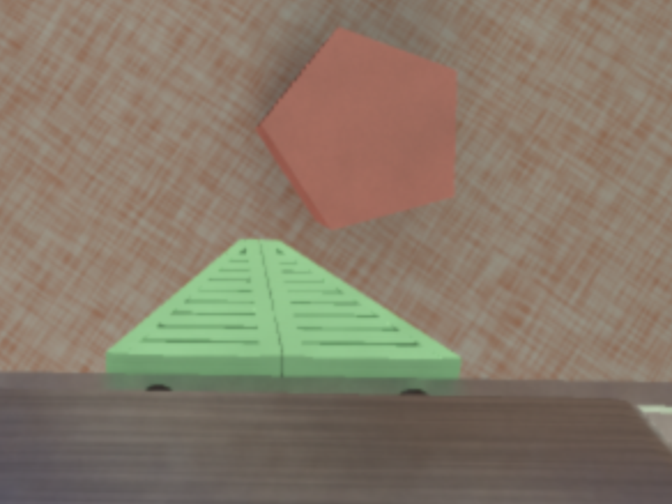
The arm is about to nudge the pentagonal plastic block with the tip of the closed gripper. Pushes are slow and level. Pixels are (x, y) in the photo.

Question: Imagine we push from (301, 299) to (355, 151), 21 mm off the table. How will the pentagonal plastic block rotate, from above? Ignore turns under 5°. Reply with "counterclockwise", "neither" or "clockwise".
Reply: neither
